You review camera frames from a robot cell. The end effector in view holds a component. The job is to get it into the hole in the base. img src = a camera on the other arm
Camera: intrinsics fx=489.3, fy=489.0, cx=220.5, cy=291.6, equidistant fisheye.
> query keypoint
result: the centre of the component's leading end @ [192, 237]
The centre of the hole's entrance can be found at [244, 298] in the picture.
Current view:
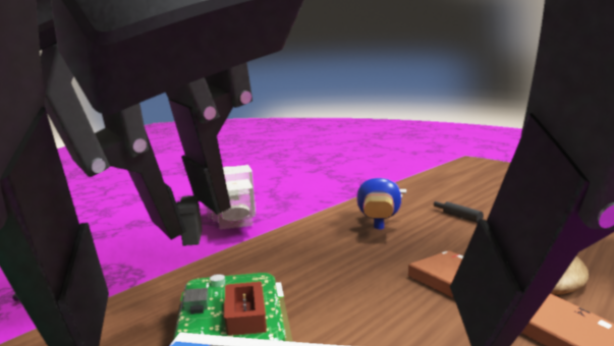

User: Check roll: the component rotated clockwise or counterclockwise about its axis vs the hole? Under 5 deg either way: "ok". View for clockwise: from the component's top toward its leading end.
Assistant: ok
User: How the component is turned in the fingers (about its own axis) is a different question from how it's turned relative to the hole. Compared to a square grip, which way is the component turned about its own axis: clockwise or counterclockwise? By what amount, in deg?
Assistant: Clockwise, 28 deg
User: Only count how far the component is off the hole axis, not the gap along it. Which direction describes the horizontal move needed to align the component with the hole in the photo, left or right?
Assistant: Right
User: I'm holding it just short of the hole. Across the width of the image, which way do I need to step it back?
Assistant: To the right.
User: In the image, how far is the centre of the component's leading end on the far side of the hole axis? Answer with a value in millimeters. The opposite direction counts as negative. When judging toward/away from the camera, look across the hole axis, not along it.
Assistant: +28.5
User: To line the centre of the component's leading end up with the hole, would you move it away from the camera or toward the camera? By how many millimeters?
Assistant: Toward, 28.5 mm
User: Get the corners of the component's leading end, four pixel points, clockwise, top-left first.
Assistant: [186, 231], [202, 230], [199, 245], [182, 246]
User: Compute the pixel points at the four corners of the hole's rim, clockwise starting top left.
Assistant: [233, 287], [253, 285], [255, 310], [234, 312]
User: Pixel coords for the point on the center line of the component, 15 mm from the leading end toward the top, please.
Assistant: [188, 201]
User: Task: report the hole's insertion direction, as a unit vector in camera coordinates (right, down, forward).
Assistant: [0.11, 0.90, 0.43]
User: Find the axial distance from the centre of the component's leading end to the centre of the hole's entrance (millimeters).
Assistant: 15.6 mm
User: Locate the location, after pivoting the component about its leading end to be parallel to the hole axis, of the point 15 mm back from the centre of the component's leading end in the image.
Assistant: [187, 202]
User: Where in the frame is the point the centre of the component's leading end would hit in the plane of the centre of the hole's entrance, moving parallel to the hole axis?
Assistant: [197, 273]
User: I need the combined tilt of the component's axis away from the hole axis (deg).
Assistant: 2 deg
